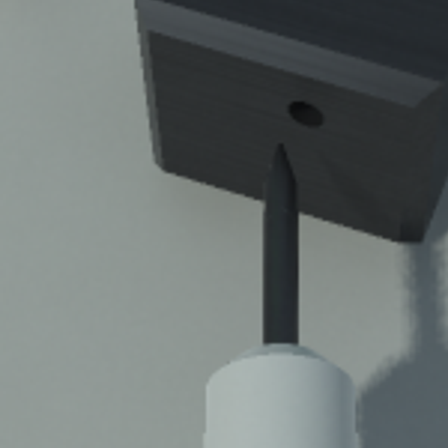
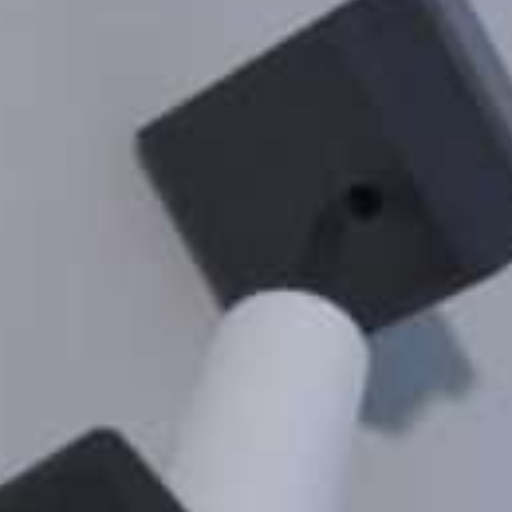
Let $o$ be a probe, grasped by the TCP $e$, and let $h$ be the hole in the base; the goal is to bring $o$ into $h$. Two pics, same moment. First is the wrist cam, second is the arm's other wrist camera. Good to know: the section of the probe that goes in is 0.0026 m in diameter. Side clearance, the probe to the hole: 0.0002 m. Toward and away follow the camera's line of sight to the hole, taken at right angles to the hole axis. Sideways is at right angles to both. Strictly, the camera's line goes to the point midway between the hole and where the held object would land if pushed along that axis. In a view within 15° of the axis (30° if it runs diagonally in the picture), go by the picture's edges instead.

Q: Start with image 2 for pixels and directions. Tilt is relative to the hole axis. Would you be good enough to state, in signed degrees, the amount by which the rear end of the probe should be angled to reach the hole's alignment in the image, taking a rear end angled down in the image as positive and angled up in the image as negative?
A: -20.0°
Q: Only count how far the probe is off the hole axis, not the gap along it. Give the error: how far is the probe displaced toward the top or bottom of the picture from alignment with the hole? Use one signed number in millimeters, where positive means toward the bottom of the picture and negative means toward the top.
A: -1 mm
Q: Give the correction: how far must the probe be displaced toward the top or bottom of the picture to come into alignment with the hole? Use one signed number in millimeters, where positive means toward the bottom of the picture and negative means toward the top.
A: +1 mm
